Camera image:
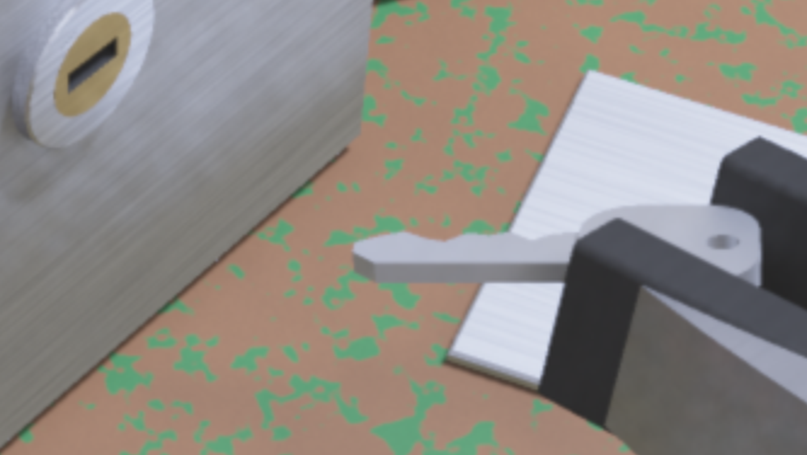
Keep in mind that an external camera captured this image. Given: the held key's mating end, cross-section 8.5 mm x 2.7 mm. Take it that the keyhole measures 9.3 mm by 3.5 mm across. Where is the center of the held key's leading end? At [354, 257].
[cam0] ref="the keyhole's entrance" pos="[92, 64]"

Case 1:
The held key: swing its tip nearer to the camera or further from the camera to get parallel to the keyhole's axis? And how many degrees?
12 degrees further
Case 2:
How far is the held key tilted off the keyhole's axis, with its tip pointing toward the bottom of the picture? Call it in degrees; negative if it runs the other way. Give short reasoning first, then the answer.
Tip at [354, 257]
30 mm back along its center line: [608, 256]
If it were straight, that would be at [562, 383]
The difference has a component of 133.4 px toward the top of the picture
At about 8.66 px/mm, that's 133.4 / 8.66 = 15.4 mm
Its tail end leans asin(15.4 / 30) = 31° that way, so its tip points toward the bottom of the picture
Answer: 31
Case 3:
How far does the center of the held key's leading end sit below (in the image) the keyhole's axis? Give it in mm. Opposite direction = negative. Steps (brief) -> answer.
Tip at [354, 257], keyhole at [92, 64]
Gap along the axis ≈ 41.4 mm
Pushed straight in, it lands at [91, 96]
Its miss has a component of 28.2 px toward the bottom of the picture
Scale that way ≈ 8.09 px/mm
Offset = 28.2 / 8.09 = 3.5 mm
Answer: 3.5
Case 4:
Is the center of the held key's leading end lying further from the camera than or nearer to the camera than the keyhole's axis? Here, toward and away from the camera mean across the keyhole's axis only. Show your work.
Tip at [354, 257], keyhole at [92, 64]
Gap along the axis ≈ 41.4 mm
Pushed straight in, it lands at [91, 96]
Its miss has a component of 15.2 px further from the camera
Scale that way ≈ 3.81 px/mm
Offset = 15.2 / 3.81 = 4.0 mm
Answer: Further
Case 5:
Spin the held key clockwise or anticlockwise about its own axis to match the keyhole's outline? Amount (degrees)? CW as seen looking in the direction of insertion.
18 degrees anticlockwise
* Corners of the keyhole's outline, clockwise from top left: [67, 73], [117, 35], [117, 55], [67, 94]
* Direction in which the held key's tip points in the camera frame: [-0.98, 0.02, 0.18]
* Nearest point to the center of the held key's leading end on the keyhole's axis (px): [358, 225]
